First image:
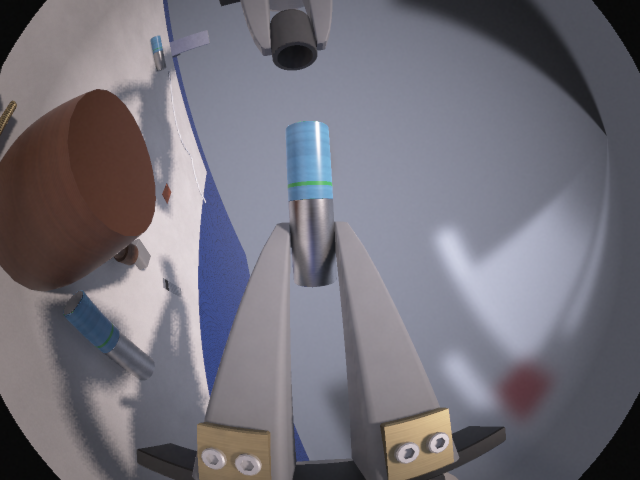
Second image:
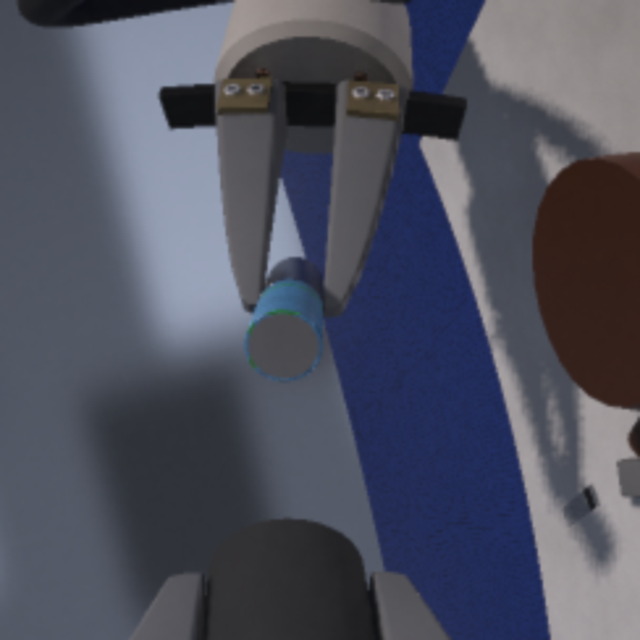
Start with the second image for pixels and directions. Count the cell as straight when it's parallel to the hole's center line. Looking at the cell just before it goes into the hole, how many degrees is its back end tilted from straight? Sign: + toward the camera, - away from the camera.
-5°
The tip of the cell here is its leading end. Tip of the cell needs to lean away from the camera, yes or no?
Yes
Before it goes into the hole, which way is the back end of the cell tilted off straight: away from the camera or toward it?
The back end is tilted 5° away from the camera.
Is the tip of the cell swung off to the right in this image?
No.
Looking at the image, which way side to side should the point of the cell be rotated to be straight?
Right
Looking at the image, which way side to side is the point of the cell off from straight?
Left
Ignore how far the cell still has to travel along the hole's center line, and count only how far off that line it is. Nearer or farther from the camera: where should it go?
farther
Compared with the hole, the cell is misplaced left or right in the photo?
Right
